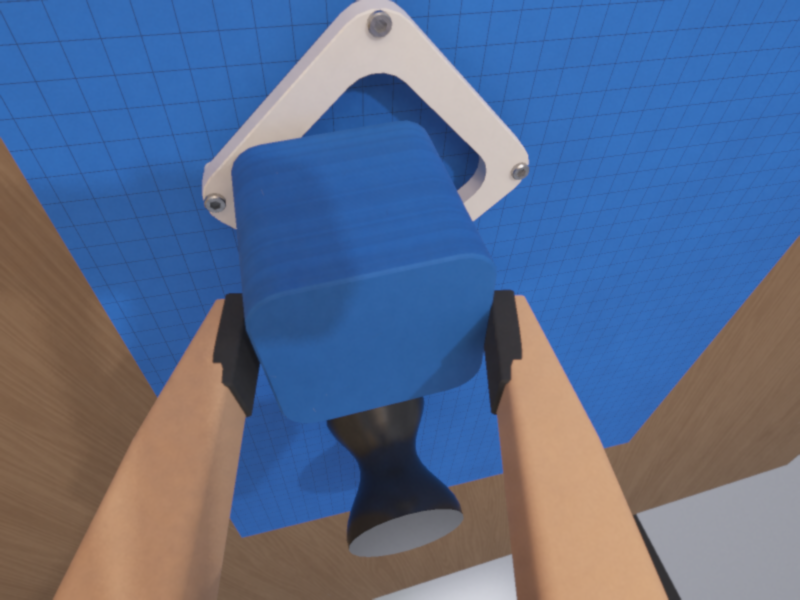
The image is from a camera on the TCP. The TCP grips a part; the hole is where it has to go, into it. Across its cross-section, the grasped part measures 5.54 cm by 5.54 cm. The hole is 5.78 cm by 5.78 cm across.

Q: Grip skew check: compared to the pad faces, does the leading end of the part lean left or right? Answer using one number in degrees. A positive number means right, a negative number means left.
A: -14
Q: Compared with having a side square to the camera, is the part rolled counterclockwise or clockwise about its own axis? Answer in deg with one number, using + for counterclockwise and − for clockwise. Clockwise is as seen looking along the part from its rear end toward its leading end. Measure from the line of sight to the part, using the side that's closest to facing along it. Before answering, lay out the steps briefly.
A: Across its leading end, its midline runs from [250, 228] to [426, 194]
Square to the camera, that would run from [253, 235] to [426, 188]
So it's rolled about 6° clockwise
=> -6
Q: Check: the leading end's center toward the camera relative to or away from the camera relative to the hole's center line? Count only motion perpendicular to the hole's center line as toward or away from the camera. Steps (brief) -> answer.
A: Leading end at [341, 211], hole at [374, 188]
Gap along the axis ≈ 4.3 mm
Pushed straight in, it lands at [338, 202]
Its miss has a component of 2.3 px away from the camera
Scale that way ≈ 2.56 px/mm
Offset = 2.3 / 2.56 = 0.9 mm
=> away
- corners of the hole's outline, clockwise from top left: [378, 55], [498, 173], [372, 279], [237, 204]
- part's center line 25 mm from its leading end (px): [357, 270]
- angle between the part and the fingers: 15°
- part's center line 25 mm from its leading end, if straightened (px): [357, 270]
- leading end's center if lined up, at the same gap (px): [378, 197]
